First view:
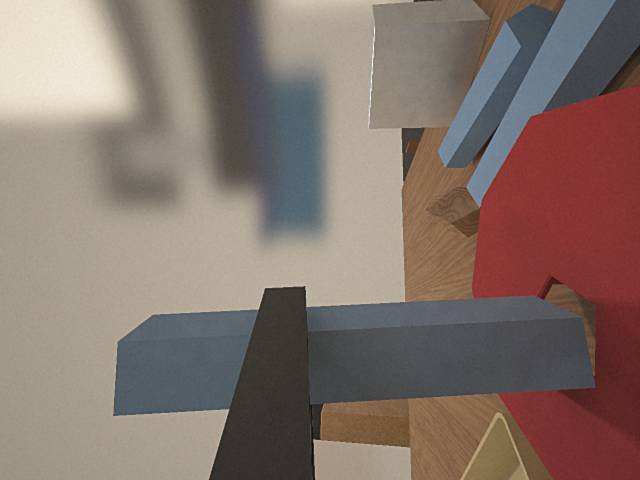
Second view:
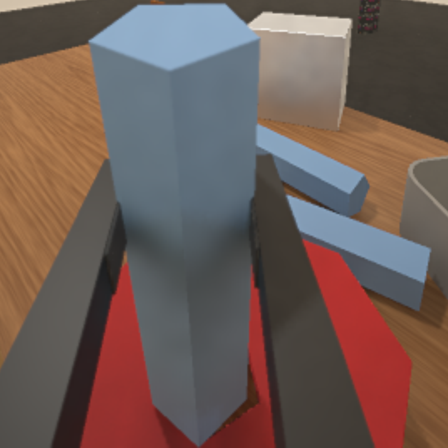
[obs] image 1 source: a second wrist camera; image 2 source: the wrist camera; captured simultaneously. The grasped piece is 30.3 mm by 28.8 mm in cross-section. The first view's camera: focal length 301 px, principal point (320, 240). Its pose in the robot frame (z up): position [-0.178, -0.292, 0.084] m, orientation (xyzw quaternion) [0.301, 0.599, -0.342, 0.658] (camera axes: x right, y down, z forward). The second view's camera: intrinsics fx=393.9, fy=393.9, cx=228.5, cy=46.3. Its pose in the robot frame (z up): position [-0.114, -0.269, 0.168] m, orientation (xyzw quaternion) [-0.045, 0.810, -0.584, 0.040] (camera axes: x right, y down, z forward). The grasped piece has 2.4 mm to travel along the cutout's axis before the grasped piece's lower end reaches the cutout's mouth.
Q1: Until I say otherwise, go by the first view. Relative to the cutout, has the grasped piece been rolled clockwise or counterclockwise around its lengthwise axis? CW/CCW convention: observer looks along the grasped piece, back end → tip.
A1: counterclockwise

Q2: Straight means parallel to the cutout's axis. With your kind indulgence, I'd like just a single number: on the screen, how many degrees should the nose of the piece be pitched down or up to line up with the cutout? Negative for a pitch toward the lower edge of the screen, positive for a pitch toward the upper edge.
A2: -5.2°

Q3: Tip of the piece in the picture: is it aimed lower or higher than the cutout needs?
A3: higher

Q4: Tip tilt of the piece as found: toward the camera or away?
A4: As found, the tip is tilted 6.2° away from the camera.

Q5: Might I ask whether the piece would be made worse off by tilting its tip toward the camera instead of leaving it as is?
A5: No
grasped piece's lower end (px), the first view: (552, 343)
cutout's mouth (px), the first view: (559, 327)
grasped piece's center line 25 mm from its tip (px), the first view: (475, 347)
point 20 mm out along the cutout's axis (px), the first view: (494, 324)
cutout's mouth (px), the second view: (213, 377)
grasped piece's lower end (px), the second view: (200, 383)
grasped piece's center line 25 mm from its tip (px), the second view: (197, 341)
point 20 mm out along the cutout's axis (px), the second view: (211, 336)
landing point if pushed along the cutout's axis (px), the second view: (200, 388)
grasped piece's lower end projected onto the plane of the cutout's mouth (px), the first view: (560, 344)

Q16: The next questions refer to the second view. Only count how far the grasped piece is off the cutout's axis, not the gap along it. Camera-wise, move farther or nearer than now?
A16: Farther

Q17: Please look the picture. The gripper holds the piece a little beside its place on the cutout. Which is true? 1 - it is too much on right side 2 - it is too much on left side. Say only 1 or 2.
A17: 2

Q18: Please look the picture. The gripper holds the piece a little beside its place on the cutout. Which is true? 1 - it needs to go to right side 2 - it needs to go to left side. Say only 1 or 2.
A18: 1
